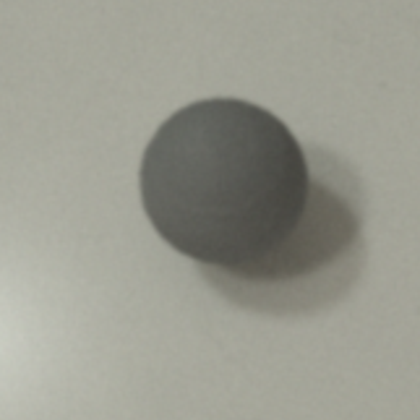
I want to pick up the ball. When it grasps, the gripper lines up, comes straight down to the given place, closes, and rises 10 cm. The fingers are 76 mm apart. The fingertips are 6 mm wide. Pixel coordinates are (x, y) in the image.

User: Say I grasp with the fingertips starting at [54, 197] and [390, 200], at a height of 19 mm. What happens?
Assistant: It's held firmly, and lifts cleanly.
